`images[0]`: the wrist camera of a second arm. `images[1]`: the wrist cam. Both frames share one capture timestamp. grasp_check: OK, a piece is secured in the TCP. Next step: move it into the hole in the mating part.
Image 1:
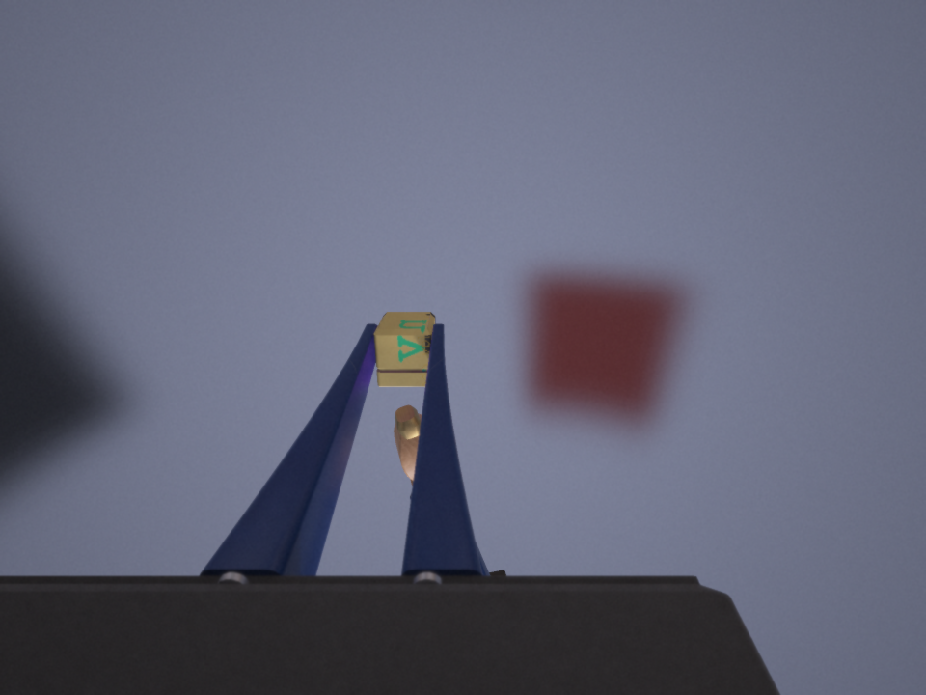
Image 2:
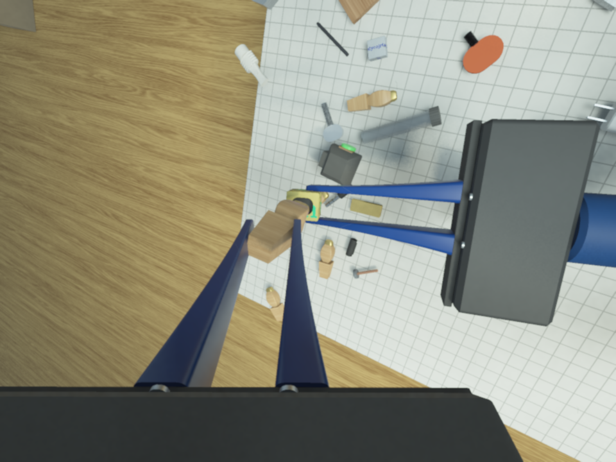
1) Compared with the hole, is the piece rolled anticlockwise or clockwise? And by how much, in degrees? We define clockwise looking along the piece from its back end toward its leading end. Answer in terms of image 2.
15 degrees clockwise
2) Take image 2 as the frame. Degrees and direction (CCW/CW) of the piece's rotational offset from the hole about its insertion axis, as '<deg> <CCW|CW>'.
15 CW
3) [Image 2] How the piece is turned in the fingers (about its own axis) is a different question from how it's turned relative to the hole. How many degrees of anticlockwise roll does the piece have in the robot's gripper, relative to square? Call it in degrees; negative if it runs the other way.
-16
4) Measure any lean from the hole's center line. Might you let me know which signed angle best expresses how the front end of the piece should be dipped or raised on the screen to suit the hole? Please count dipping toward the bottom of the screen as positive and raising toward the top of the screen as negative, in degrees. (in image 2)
+13°
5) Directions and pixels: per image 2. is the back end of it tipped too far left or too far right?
left
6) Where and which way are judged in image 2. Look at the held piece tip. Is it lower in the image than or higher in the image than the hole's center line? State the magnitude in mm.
2 mm higher
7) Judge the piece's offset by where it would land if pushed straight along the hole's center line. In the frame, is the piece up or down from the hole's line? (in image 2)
It's up from the line in the frame.
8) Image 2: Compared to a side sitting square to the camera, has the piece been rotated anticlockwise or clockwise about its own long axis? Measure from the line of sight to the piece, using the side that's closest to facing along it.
Anticlockwise
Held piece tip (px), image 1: (404, 413)
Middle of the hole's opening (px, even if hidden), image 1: (408, 373)
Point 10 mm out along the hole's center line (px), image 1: (409, 394)
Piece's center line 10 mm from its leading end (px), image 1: (411, 430)
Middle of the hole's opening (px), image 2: (302, 206)
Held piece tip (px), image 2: (301, 207)
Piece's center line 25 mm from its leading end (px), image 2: (288, 220)
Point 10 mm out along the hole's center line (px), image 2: (300, 208)
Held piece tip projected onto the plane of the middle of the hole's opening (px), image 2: (304, 203)
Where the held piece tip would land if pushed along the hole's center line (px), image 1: (403, 375)
